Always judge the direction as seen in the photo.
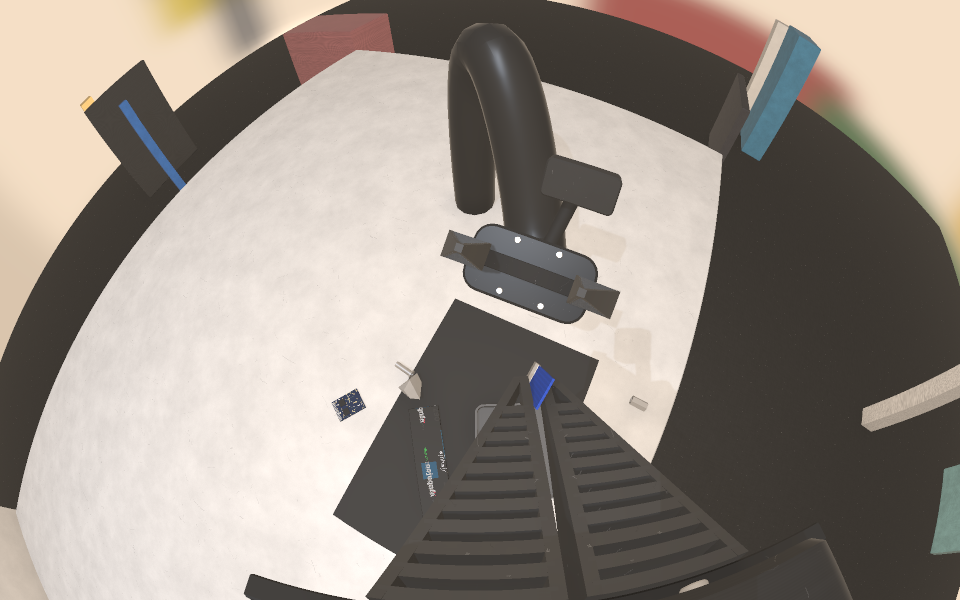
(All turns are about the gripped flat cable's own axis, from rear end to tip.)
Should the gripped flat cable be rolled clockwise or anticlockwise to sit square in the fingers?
Anticlockwise
